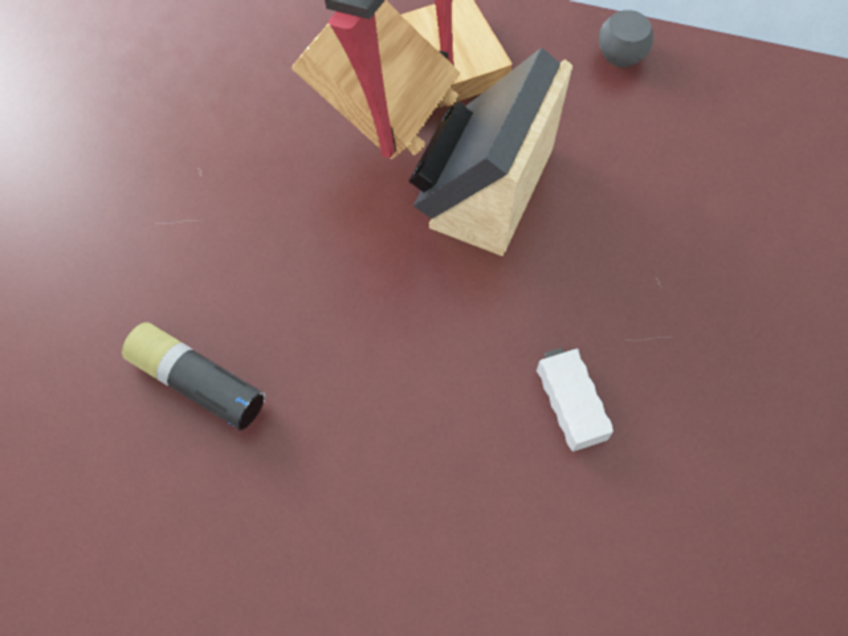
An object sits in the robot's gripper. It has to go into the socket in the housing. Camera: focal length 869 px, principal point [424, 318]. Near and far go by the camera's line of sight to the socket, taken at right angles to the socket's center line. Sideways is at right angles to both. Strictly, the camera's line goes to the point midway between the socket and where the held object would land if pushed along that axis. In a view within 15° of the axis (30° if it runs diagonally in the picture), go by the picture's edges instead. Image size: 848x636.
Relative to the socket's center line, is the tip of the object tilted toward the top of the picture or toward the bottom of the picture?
Down

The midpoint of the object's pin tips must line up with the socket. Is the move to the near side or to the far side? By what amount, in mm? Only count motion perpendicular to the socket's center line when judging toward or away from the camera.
Can't tell exactly from this view: somewhere between 4.0 mm to the near side and 11.0 mm to the far side. I'd look again from closer, or from another side.

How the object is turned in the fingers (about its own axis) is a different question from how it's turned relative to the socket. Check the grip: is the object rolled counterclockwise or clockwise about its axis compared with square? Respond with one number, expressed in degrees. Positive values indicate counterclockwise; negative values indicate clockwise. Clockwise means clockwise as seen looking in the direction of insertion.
0.0

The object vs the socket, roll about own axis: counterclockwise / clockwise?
Counterclockwise

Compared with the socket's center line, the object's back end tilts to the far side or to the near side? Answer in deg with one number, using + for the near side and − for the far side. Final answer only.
-3.3

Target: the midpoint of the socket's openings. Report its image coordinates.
[433, 140]

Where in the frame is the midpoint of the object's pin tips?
[437, 125]

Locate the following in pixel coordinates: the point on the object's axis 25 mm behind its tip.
[401, 91]

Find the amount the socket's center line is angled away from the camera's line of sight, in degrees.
78.0 degrees

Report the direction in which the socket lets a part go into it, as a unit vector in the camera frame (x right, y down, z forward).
[0.78, 0.54, 0.31]

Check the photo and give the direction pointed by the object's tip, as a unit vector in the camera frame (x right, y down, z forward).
[0.73, 0.62, 0.27]

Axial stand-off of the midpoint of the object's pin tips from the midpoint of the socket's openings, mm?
3.9 mm

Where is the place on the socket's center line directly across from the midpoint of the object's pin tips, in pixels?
[427, 136]

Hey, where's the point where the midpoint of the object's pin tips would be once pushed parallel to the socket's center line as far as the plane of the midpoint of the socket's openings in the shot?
[443, 129]
